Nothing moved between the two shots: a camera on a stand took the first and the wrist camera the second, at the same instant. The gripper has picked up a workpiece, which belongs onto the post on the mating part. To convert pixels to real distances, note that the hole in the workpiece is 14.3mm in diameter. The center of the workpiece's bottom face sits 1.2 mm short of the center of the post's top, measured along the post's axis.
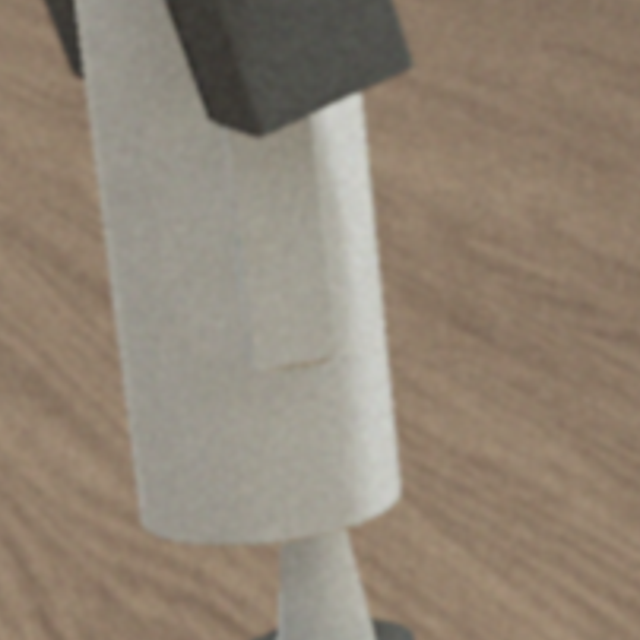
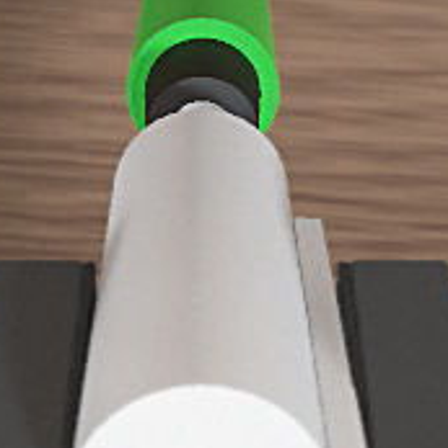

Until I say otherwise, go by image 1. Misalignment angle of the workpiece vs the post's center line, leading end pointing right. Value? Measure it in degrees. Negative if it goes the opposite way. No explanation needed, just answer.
0
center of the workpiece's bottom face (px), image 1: [270, 508]
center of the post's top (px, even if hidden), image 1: [311, 517]
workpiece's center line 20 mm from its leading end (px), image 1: [236, 208]
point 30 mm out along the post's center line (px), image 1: [260, 63]
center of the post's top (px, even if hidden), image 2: [200, 159]
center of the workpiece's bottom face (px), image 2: [200, 190]
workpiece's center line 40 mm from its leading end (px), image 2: [200, 378]
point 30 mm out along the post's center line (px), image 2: [197, 283]
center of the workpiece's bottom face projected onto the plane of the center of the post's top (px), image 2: [200, 186]
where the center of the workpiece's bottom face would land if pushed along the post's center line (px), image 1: [272, 525]
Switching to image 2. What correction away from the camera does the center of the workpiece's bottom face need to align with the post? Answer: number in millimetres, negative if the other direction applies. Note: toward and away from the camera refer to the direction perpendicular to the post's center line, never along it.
-2.8
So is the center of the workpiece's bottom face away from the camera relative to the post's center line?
yes
